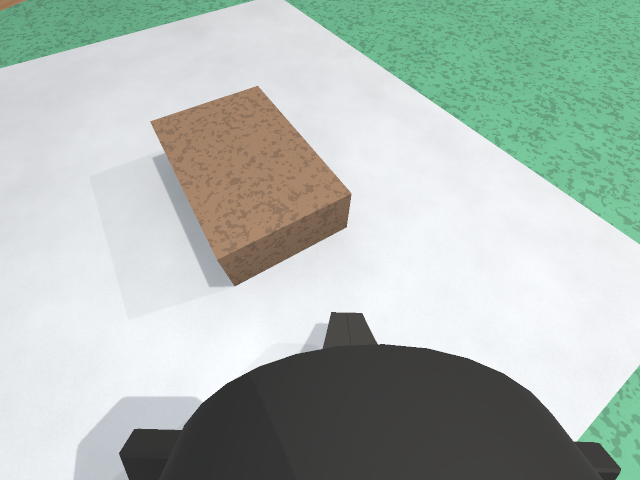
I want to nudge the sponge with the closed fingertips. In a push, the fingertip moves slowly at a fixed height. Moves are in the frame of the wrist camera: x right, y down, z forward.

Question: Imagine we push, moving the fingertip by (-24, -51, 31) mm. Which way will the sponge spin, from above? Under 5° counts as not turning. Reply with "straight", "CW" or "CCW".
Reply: CCW

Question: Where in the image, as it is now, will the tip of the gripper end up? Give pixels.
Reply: (295, 202)

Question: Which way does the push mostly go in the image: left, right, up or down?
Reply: up
